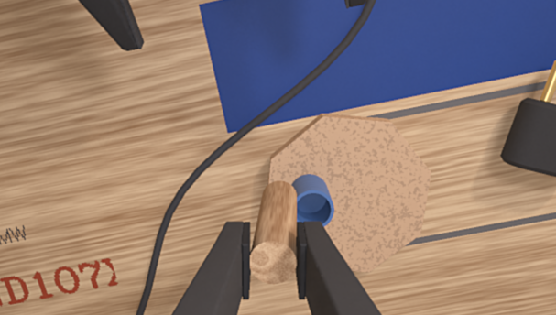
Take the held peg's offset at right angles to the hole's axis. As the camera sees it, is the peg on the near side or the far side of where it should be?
the near side

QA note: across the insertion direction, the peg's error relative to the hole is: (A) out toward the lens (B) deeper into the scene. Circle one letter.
A

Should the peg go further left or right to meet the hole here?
right

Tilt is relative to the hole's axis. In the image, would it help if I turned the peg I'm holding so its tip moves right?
No

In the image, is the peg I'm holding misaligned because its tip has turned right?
Yes

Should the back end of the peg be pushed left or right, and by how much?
Right, 3°
